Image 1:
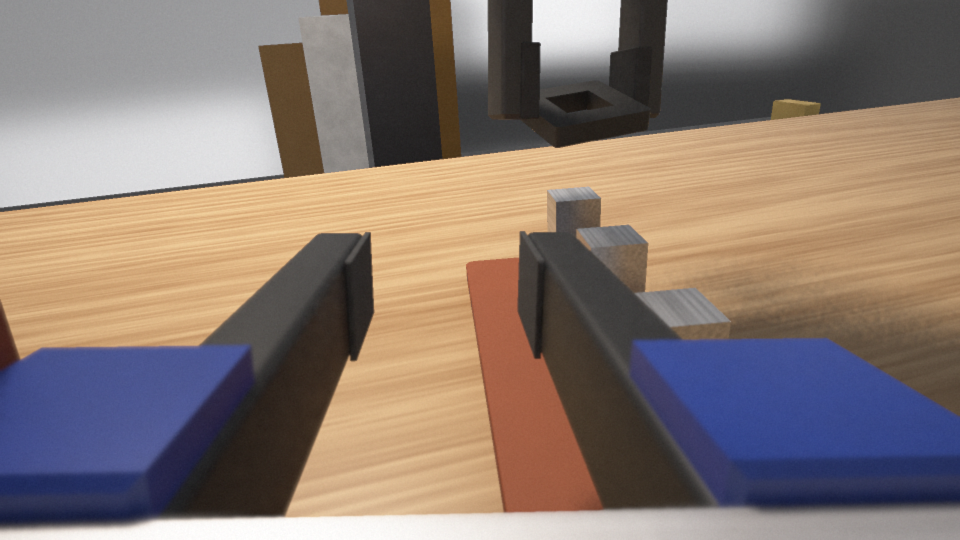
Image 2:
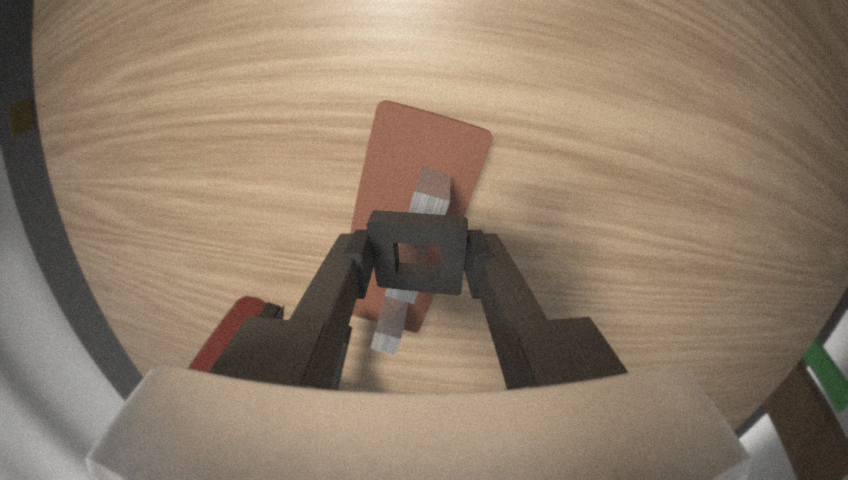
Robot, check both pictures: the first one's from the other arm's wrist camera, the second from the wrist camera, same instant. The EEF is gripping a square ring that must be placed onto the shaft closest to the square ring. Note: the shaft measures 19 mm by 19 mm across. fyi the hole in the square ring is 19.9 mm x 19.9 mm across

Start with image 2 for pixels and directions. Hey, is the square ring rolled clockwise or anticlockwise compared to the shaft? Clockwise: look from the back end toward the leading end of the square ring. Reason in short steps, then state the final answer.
Across its leading end, its midline runs from [376, 245] to [465, 252]
Matched to the shaft, that would run from [376, 236] to [462, 261]
So it's rolled about 15° anticlockwise
So: Anticlockwise

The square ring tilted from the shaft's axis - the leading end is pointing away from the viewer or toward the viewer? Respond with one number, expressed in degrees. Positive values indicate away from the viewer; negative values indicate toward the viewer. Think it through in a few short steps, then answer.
Leading end at [420, 248]
10 mm back along its center line: [416, 264]
If it were straight, that would be at [417, 261]
The difference has a component of 4.3 px away from the viewer
At about 1.96 px/mm, that's 4.3 / 1.96 = 2.2 mm
Its back end leans asin(2.2 / 10) = 13° that way, so its leading end points toward the viewer
So: -13

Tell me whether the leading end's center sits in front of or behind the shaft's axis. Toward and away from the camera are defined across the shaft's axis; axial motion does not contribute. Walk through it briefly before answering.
Image 2: leading end at [420, 248], shaft at [427, 212]
Image 1: leading end at [577, 121], shaft at [573, 193]
Let g be the gap along the axis, d the offset away from image 2's camera, and s the offset to the right in image 2
s ≈ 0.0 mm
In image 2 it looks 16.7 mm out along the axis: 0.42 g + 0.91 d = 16.7
In image 1 it looks 29.0 mm out along the axis: 0.96 g - 0.26 d + 0.09 s = 29.0
Solving: g = 31.3 mm, d = 3.9 mm
So: Behind

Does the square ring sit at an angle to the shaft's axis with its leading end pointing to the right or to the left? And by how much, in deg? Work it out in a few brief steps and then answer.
Leading end at [420, 248]
10 mm back along its center line: [416, 264]
If it were straight, that would be at [417, 261]
The difference has a component of 0.5 px to the left
At about 2.36 px/mm, that's 0.5 / 2.36 = 0.2 mm
Its back end leans asin(0.2 / 10) = 1° that way, so its leading end points to the right
So: 1° right

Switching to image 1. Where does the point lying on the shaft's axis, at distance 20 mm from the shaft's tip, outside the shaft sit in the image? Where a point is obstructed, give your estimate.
[573, 147]

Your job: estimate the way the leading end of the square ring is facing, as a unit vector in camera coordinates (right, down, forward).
[0.05, 0.81, 0.58]

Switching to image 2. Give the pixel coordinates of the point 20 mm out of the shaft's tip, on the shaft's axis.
[423, 229]

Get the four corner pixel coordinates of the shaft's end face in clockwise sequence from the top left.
[414, 190], [449, 201], [439, 232], [405, 222]

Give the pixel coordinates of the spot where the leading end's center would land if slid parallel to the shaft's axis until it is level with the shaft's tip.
[425, 218]

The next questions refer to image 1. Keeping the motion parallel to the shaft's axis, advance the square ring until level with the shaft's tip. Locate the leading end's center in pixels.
[576, 196]
